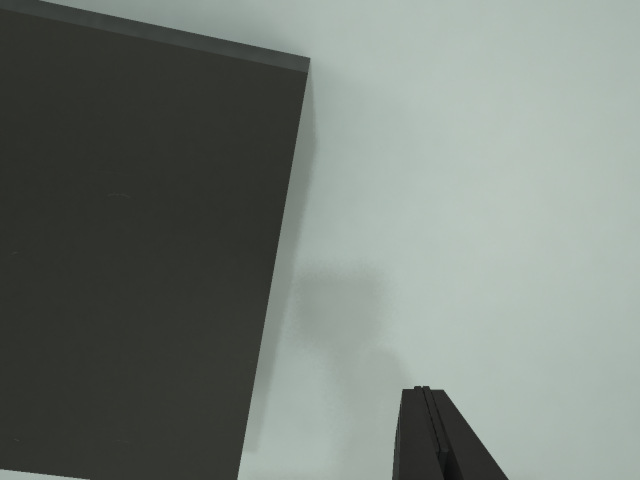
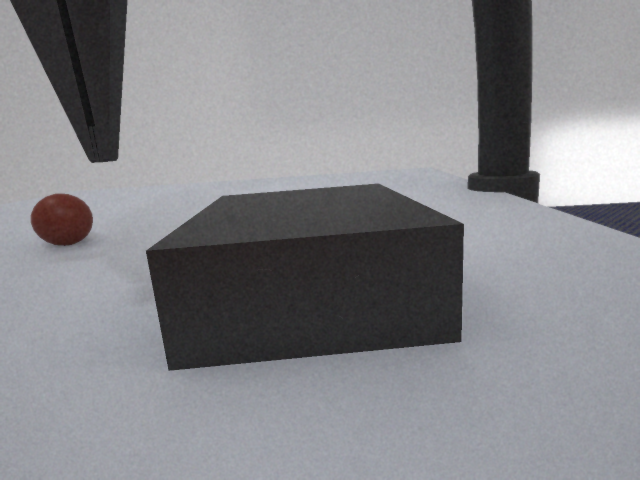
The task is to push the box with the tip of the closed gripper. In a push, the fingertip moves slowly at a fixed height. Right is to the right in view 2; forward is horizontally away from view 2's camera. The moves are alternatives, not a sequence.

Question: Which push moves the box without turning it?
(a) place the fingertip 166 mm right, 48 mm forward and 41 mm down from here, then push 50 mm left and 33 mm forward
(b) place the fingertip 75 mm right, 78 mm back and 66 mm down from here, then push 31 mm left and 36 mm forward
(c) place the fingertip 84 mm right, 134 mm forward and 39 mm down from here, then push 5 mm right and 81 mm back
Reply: (c)

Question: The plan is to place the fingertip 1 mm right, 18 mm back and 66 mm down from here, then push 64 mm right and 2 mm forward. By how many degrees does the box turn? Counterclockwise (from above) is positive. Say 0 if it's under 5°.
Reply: 16

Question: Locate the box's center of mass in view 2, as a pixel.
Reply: [306, 247]

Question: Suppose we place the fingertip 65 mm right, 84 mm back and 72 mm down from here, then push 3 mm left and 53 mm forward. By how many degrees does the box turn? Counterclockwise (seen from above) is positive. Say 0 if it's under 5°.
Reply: -8

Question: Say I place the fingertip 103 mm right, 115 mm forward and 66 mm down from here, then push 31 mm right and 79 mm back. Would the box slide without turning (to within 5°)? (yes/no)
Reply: no

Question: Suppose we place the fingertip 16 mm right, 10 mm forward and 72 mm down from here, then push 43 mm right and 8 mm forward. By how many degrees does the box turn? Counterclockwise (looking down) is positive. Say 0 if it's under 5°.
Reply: 0

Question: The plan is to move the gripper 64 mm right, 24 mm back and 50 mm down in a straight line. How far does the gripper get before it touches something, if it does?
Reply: About 52 mm

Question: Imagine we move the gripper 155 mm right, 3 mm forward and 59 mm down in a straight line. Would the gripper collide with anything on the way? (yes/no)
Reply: yes

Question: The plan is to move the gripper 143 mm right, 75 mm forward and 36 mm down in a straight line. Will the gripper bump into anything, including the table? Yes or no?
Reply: Yes
